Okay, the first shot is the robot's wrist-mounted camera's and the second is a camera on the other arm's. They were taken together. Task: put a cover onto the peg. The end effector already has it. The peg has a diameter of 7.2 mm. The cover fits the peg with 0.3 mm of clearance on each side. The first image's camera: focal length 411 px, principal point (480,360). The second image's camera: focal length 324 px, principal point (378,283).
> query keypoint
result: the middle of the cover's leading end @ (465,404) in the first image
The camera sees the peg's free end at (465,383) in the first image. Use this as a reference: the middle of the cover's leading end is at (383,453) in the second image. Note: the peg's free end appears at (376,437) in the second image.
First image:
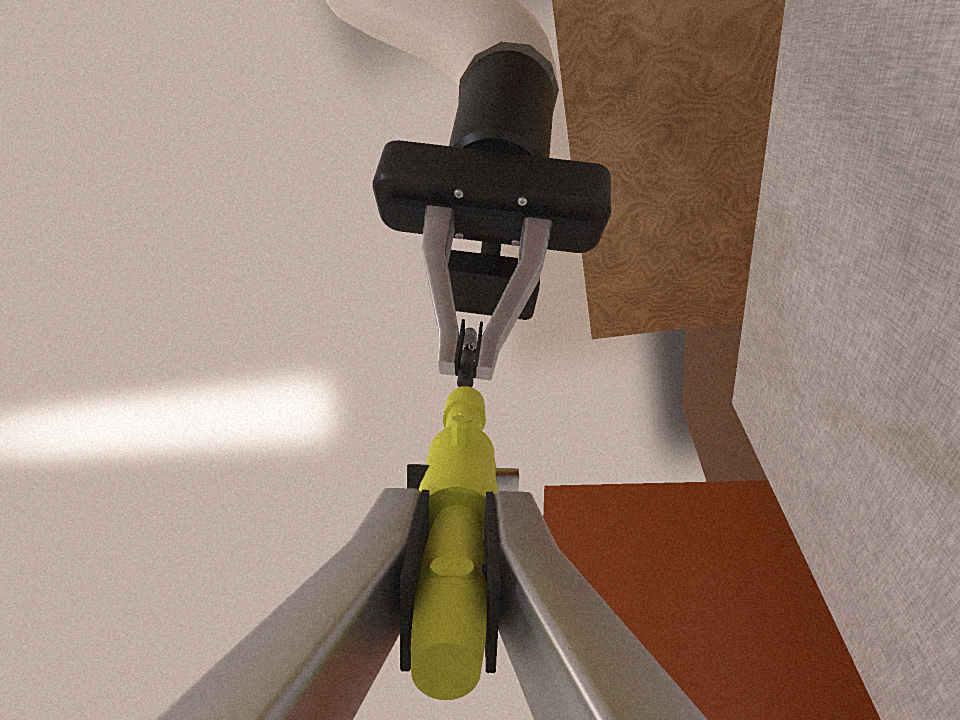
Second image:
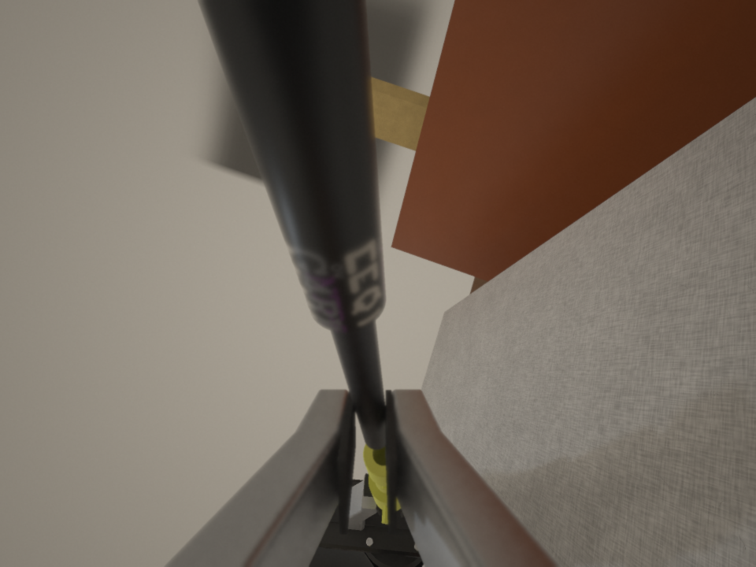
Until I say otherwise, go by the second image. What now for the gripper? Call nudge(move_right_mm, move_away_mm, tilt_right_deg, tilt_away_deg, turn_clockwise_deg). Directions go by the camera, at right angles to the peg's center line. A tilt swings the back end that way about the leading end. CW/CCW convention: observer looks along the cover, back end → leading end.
nudge(-1.2, -1.5, 0, 0, 0)
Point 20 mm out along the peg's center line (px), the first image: (463,397)
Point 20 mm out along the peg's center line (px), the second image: (380,456)
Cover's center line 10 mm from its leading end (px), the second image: (384,460)
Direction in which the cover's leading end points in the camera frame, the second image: [-0.06, -0.66, -0.75]
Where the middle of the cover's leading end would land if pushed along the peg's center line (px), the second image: (379,431)
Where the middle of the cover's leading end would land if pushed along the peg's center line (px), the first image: (466,387)
